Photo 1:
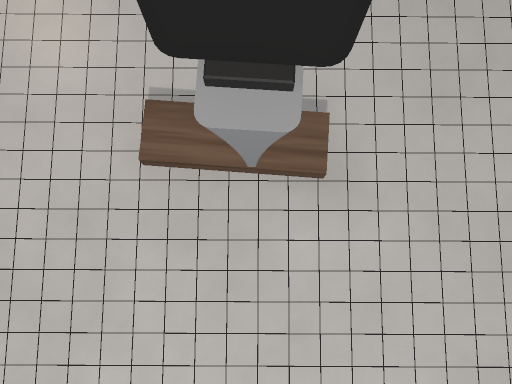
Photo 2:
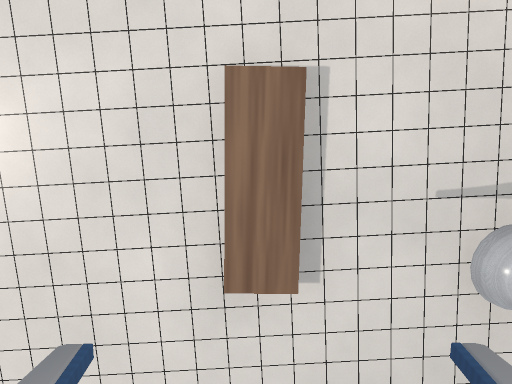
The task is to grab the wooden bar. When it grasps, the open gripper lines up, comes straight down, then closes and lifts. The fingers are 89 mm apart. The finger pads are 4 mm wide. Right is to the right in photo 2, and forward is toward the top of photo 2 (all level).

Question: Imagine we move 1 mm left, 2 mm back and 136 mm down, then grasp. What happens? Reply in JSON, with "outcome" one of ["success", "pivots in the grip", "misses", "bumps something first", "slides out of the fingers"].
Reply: {"outcome": "misses"}

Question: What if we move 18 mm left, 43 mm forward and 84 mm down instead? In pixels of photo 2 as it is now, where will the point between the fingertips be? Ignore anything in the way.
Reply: (221, 147)

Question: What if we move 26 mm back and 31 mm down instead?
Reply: (267, 368)

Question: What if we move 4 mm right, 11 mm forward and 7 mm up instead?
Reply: (294, 321)

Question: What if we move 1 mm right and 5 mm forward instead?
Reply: (275, 332)

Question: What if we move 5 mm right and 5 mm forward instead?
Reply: (291, 330)

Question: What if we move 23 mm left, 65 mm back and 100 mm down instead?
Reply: (216, 358)

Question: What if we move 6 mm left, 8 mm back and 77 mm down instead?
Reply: (249, 268)
